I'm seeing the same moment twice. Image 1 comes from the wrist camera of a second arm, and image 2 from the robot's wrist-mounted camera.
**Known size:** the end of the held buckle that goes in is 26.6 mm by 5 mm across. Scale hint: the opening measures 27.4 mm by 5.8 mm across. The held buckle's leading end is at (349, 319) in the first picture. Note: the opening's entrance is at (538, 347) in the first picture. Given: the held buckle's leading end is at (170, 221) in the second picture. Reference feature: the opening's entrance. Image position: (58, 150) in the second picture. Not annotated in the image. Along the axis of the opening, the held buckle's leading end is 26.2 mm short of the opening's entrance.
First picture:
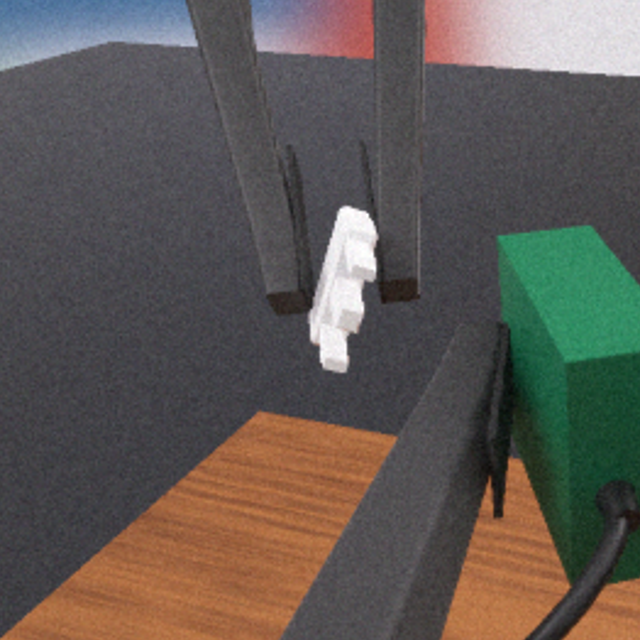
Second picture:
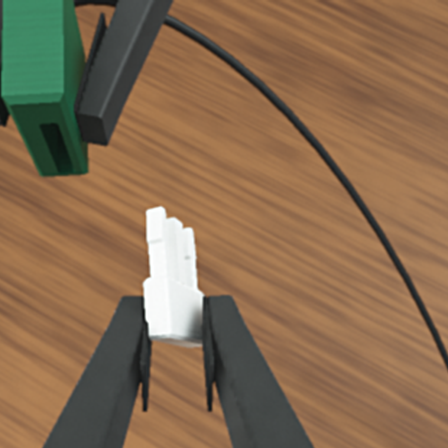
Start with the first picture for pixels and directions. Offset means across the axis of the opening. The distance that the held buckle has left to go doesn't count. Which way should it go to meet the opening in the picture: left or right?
Right

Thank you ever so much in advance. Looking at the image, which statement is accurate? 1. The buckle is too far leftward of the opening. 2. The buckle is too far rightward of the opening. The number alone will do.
1

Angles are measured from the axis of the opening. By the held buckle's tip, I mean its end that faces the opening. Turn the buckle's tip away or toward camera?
away

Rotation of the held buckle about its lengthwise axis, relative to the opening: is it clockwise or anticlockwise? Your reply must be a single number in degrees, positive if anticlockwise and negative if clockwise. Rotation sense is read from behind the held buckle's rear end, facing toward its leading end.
24.3

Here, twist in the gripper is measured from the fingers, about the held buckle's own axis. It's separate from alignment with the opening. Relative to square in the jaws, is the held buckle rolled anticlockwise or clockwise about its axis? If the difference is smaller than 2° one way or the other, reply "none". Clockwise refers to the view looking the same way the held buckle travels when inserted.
anticlockwise

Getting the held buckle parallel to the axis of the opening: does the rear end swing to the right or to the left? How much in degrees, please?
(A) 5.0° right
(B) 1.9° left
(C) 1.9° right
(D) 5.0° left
C

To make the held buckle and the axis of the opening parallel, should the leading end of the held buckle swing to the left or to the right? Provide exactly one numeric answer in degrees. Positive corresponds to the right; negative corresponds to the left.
-1.9
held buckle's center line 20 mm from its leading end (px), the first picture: (343, 290)
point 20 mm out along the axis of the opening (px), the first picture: (516, 304)
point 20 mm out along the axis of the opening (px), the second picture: (58, 207)
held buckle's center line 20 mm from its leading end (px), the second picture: (175, 283)
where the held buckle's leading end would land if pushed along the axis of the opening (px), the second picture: (166, 146)
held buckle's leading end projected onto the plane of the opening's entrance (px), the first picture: (357, 380)
